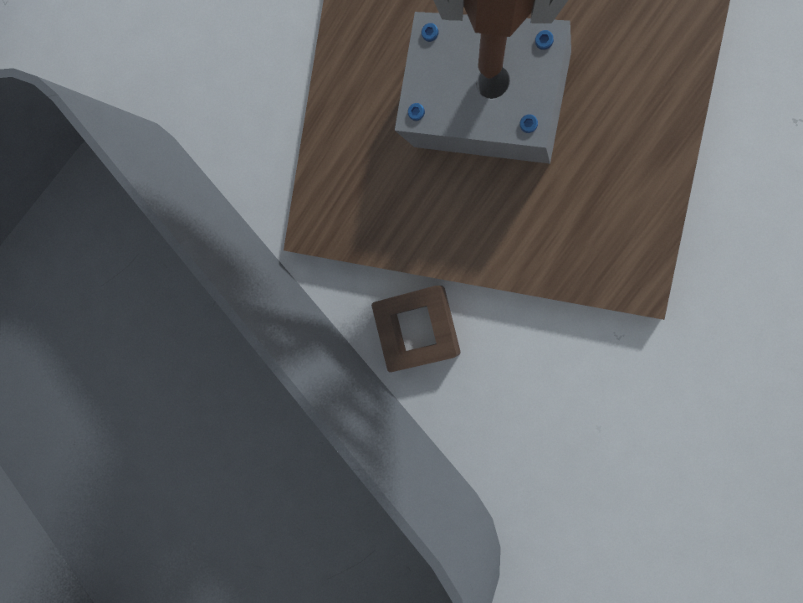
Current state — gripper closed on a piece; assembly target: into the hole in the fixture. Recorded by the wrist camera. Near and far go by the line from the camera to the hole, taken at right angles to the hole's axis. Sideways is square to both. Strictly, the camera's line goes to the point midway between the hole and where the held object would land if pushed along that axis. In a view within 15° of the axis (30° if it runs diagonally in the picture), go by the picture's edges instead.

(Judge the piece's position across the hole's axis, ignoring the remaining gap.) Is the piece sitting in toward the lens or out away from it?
out

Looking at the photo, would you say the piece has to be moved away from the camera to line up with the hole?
No

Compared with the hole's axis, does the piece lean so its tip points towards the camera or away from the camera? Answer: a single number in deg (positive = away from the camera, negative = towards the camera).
-6

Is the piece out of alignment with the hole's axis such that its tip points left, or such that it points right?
Left

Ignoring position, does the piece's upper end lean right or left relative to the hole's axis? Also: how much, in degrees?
15° right
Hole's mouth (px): [492, 82]
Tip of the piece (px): [489, 73]
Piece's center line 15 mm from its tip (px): [493, 39]
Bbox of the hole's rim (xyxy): [477, 66, 508, 98]
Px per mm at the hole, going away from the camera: 3.6
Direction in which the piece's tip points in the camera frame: [0.07, 0.18, 0.98]

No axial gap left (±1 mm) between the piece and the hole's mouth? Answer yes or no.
Yes
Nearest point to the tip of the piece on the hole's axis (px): [492, 81]
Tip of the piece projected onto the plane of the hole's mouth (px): [489, 74]
